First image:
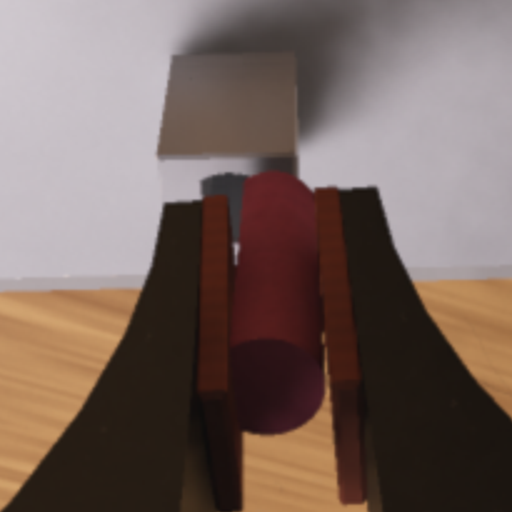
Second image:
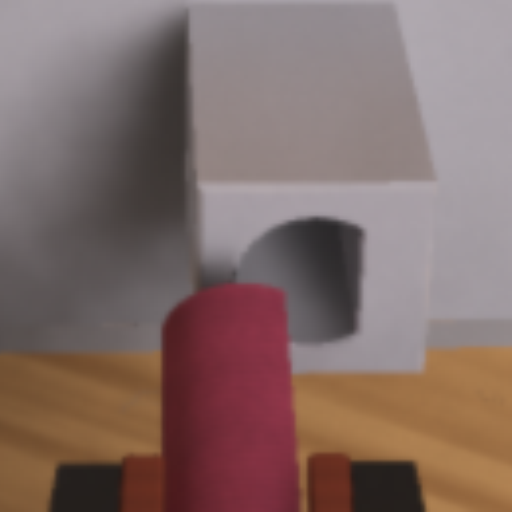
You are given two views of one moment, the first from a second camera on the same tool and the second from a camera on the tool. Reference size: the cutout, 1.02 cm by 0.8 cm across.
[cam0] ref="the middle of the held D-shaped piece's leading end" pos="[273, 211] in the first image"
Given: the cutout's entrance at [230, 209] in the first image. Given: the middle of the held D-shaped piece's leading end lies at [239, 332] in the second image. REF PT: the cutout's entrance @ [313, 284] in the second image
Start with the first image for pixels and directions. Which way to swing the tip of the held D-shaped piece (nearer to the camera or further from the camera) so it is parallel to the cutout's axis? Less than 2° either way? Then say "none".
Nearer
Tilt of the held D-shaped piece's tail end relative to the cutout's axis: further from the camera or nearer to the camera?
Nearer
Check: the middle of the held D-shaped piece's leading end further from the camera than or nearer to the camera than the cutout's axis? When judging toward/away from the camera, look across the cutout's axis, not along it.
Nearer
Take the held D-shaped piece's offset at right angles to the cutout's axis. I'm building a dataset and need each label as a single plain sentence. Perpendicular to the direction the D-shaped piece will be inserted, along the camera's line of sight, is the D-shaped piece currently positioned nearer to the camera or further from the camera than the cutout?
It is positioned nearer to the camera.
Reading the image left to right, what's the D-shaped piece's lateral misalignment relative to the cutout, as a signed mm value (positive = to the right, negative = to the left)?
+4.7 mm
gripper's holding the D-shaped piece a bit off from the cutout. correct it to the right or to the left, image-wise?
to the left
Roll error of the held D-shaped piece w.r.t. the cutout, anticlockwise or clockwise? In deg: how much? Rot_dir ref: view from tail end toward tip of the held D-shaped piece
1.8° anticlockwise
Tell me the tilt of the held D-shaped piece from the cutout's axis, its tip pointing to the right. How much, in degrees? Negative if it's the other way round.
0.9
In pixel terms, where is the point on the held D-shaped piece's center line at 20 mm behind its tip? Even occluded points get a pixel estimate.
[269, 315]
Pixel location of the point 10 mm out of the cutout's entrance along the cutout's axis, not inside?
[226, 272]
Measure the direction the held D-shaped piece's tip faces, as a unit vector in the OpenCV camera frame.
[0.01, -0.38, 0.93]
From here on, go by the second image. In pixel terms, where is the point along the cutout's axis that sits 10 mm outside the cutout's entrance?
[329, 406]
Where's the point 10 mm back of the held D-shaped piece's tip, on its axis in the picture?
[247, 486]
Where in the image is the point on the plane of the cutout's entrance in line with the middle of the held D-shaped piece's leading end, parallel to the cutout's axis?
[237, 305]
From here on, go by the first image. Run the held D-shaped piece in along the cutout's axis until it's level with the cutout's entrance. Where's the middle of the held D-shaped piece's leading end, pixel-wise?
[273, 197]
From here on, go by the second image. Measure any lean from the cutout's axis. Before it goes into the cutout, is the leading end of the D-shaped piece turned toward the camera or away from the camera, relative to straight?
toward
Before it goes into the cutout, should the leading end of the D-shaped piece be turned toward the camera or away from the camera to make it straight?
away
